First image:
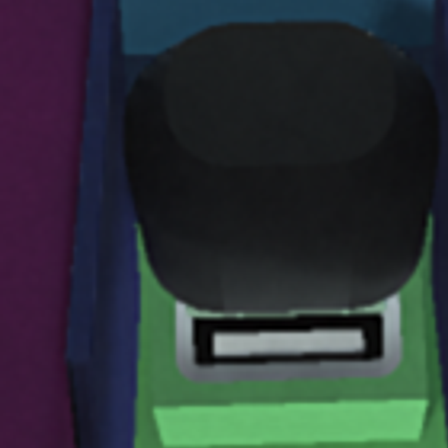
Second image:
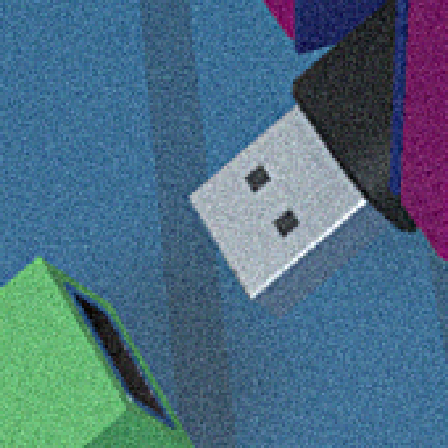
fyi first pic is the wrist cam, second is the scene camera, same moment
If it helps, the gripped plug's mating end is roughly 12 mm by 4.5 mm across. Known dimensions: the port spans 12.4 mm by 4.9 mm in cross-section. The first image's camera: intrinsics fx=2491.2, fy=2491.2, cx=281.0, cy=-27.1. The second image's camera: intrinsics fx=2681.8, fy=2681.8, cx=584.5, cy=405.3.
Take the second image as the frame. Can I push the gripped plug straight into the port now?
Yes. It's lined up and straight, so guide it straight in.
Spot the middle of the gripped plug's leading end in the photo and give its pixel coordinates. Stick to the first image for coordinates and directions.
(285, 279)
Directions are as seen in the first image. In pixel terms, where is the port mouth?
(288, 326)
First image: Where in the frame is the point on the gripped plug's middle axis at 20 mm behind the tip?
(282, 182)
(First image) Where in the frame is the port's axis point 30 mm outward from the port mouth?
(284, 193)
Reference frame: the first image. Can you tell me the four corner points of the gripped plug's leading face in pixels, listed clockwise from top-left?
(185, 245), (383, 239), (386, 312), (186, 318)
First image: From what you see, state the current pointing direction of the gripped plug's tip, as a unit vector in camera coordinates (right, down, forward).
[0.01, 0.37, 0.93]
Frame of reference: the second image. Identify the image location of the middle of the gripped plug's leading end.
(232, 259)
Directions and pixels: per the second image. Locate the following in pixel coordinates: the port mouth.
(118, 355)
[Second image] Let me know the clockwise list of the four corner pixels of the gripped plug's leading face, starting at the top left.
(185, 197), (215, 220), (279, 321), (249, 299)
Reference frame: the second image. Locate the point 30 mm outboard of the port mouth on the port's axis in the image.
(407, 110)
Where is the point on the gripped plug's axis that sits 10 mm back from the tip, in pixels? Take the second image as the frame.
(328, 177)
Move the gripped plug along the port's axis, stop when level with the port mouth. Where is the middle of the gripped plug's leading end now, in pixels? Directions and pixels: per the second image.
(118, 354)
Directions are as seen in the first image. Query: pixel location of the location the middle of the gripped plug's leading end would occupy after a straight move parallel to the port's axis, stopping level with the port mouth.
(287, 325)
